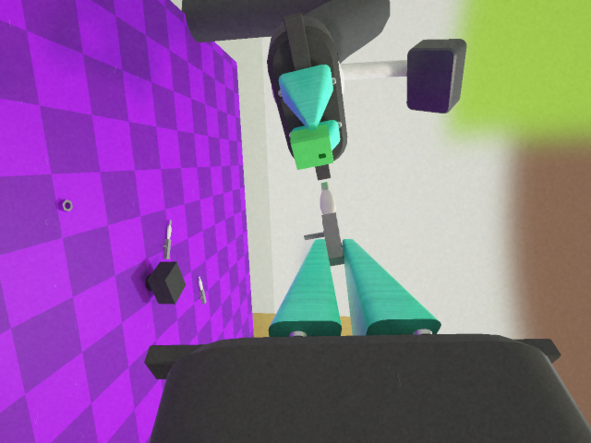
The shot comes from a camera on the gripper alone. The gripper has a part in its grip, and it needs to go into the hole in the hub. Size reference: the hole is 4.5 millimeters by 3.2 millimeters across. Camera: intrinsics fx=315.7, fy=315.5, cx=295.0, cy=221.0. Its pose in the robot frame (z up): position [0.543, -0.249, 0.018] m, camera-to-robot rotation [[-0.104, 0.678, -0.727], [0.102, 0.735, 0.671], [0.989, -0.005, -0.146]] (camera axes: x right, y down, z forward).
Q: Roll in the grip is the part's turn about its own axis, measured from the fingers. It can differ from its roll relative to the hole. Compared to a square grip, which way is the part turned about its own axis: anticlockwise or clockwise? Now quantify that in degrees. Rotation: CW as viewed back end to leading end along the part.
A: Can't tell exactly from this view: somewhere between 19 deg clockwise and 23 deg anticlockwise. I'd look again from closer, or from another side.
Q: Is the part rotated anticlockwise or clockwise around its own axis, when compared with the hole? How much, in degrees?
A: Unclear from this view: somewhere between 25 deg clockwise and 17 deg anticlockwise. I'd look again from closer, or from another side.
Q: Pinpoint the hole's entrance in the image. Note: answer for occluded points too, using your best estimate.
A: (322, 156)
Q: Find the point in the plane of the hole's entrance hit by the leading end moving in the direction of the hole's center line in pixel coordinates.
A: (320, 157)
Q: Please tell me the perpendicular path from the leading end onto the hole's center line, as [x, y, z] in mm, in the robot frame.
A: [-0.1, -0.9, 1.0]
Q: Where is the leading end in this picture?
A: (324, 184)
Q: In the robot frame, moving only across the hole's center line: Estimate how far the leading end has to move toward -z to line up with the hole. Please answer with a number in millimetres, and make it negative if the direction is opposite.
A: -1.0
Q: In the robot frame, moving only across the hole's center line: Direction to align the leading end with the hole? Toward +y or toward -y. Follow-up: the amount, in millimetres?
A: 0.9 mm -y
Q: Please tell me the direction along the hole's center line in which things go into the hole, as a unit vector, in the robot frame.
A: [-0.99, 0.00, -0.12]
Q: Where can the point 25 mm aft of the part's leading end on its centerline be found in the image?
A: (328, 213)
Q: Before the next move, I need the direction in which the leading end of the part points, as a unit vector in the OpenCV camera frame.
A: [-0.02, -0.67, 0.74]
